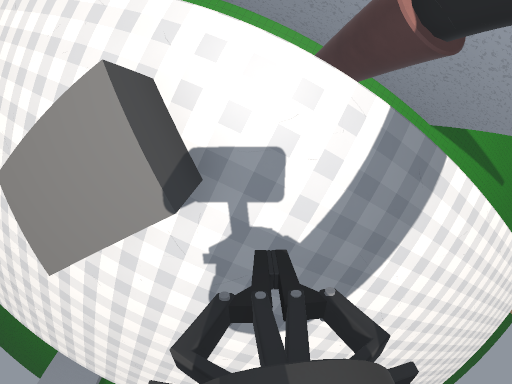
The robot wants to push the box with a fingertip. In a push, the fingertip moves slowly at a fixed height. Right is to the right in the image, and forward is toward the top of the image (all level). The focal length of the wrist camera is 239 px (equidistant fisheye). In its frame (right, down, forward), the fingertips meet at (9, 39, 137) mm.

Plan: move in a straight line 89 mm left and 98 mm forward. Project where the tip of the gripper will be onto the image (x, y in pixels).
(111, 92)

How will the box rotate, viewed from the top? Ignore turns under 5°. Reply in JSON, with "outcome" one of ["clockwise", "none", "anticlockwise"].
{"outcome": "anticlockwise"}

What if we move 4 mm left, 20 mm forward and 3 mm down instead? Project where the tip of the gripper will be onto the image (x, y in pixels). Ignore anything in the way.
(263, 224)

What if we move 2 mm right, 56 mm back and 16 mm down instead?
(269, 307)
